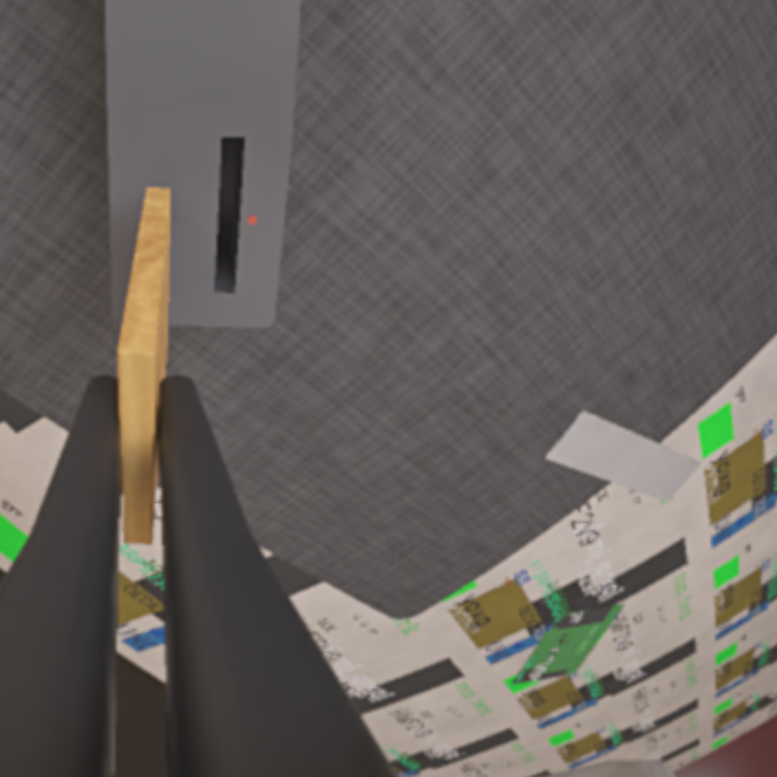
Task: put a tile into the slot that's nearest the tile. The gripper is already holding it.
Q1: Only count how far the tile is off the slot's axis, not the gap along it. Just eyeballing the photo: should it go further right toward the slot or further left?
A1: It should go further right.

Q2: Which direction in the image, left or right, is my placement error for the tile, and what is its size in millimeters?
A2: Left, 16.0 mm

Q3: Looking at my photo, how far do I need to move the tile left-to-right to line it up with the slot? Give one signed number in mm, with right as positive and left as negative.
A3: +16.0 mm

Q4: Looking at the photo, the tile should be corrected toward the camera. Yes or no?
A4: Yes
